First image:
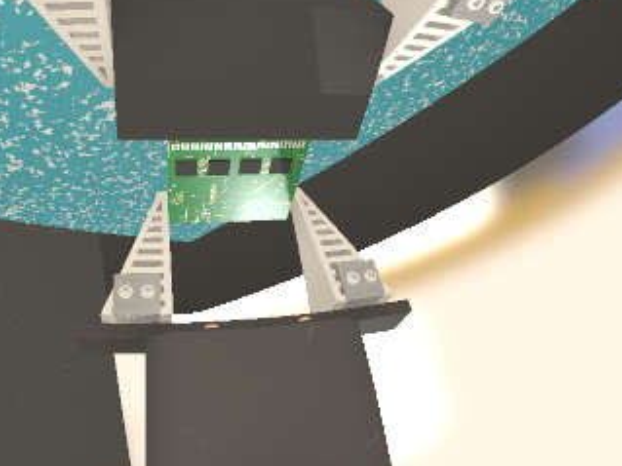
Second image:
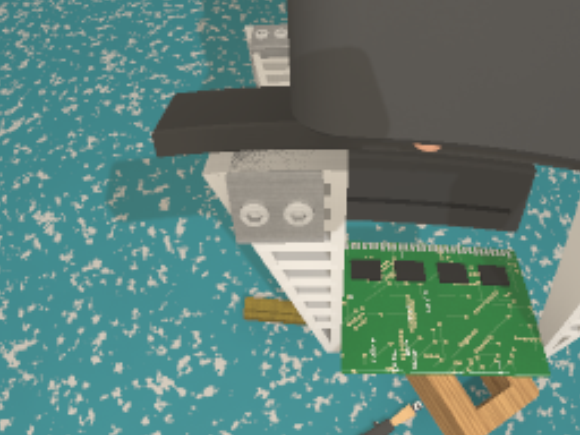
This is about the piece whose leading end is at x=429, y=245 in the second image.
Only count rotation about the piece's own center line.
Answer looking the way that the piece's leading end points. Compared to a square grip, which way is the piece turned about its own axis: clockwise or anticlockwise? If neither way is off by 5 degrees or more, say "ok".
ok
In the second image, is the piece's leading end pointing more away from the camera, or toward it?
Away
